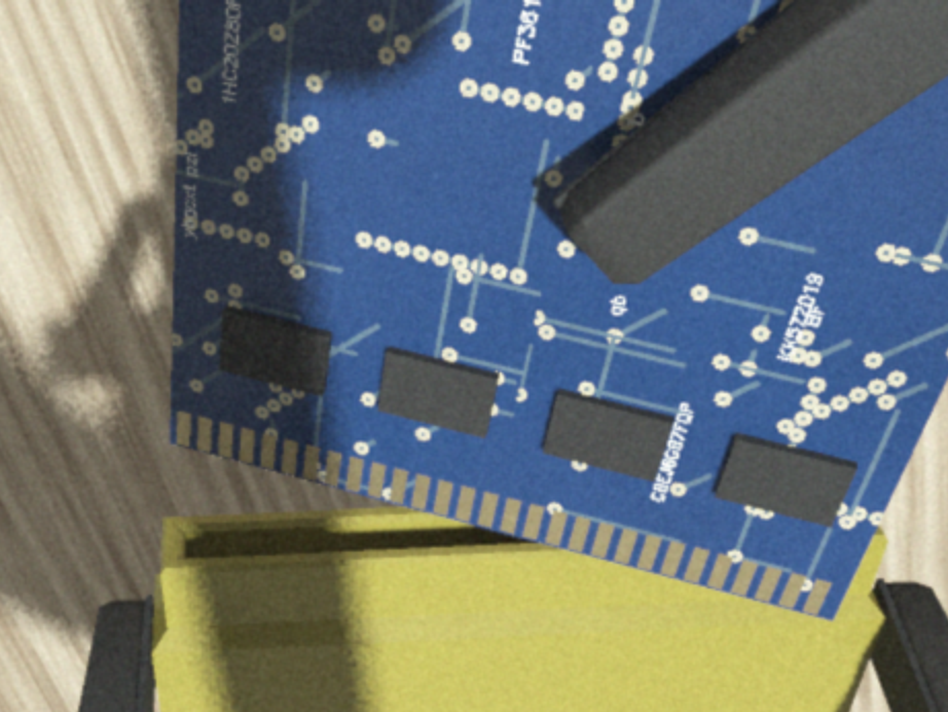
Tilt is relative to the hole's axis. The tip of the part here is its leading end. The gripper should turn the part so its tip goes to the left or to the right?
So the tip goes to the right.

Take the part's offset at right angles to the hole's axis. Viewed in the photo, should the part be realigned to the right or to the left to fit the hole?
Right

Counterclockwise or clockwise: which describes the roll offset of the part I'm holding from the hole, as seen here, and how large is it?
Clockwise, 20.8°.

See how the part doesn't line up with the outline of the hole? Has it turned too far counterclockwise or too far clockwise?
clockwise

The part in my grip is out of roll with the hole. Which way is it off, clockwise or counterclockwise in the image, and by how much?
Clockwise, by 20.8°.

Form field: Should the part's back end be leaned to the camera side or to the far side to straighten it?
The back end should be leaned 1.9° to the camera side.

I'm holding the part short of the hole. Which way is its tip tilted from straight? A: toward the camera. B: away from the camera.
A

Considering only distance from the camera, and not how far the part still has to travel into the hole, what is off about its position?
It is too close to the camera

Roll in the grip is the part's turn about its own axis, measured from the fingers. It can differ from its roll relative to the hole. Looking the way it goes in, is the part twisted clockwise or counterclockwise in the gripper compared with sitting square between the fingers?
It's twisted clockwise in the gripper.

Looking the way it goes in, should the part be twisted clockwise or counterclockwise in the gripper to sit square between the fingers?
It should be twisted counterclockwise in the gripper.
